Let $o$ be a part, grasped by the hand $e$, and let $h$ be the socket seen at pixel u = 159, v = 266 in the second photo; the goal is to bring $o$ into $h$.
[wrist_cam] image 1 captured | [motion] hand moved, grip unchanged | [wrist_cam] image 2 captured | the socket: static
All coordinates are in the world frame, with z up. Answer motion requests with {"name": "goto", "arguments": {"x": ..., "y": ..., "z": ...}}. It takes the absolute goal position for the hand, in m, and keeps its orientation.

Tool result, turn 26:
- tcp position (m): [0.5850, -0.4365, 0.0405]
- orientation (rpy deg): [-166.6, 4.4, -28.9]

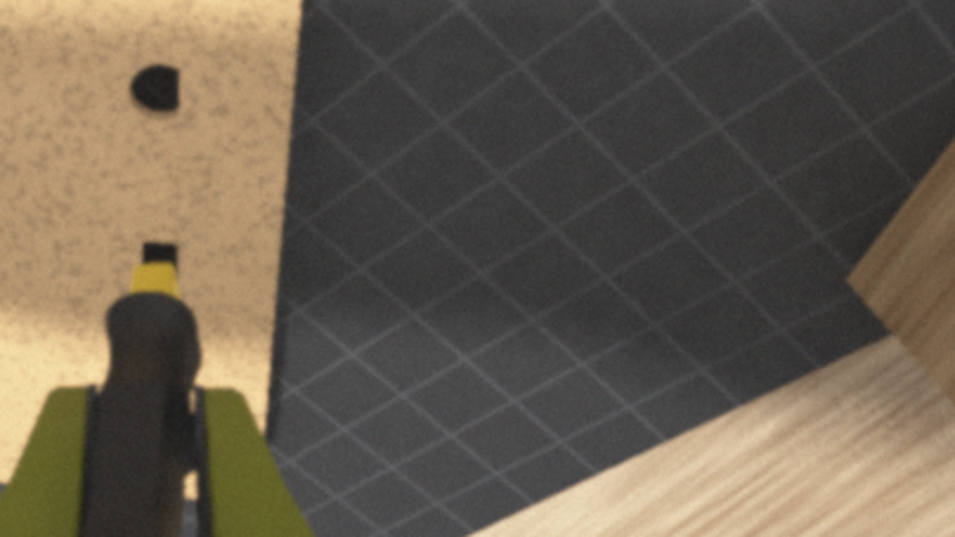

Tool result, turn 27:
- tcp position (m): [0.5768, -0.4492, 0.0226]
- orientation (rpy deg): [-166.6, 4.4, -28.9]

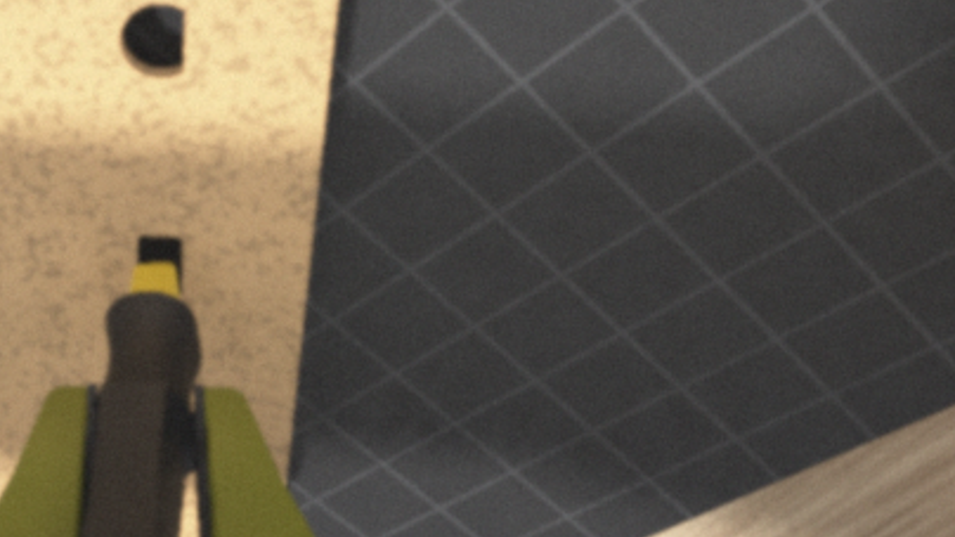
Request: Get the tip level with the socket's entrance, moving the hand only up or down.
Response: {"name": "goto", "arguments": {"x": 0.5768, "y": -0.4492, "z": 0.0207}}
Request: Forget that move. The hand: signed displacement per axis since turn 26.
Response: [-0.0082, -0.0127, -0.0179]
